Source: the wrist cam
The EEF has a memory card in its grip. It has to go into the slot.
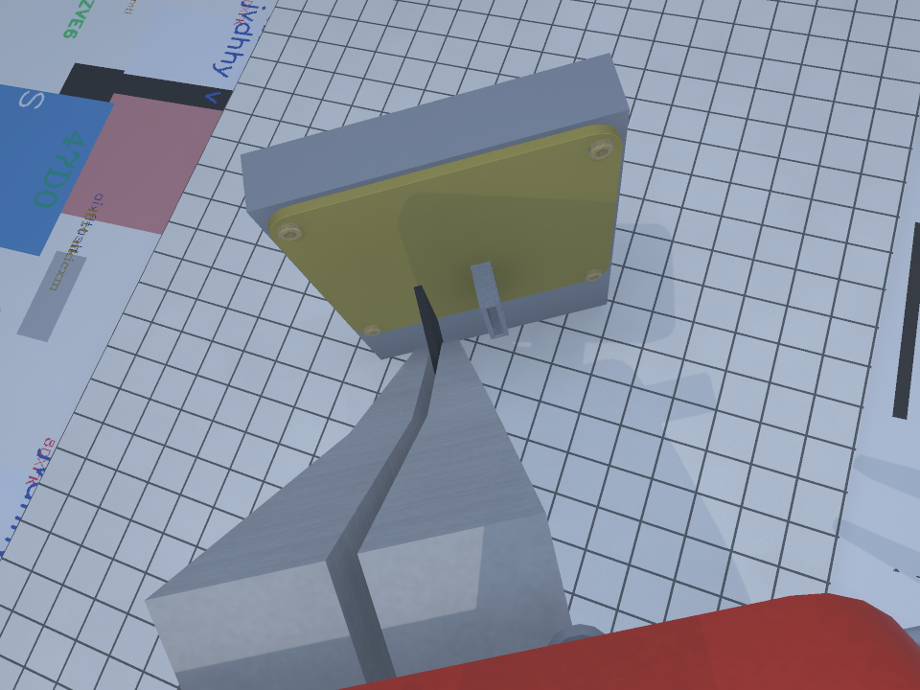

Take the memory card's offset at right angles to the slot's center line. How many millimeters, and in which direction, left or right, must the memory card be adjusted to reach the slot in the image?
18.0 mm, right
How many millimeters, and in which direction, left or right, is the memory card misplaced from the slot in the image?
18.0 mm, left
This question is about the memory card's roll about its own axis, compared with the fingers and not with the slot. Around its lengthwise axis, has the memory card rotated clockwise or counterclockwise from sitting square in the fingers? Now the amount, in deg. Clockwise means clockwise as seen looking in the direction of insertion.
0 deg
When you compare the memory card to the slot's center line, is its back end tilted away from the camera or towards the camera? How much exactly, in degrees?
1 deg towards
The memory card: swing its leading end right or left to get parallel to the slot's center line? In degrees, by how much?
2 deg right
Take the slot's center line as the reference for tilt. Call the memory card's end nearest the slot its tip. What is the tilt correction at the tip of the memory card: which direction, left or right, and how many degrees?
Right, 2°
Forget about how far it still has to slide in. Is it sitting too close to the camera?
Yes
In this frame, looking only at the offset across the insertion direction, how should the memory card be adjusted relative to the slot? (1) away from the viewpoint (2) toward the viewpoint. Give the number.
1
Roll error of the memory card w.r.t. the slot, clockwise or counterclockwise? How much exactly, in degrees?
1 deg clockwise
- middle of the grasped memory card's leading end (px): (426,303)
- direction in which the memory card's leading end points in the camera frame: [-0.24, -0.90, 0.36]
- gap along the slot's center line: 1.0 mm
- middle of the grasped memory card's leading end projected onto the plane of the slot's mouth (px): (425,300)
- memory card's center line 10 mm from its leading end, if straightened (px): (433,338)
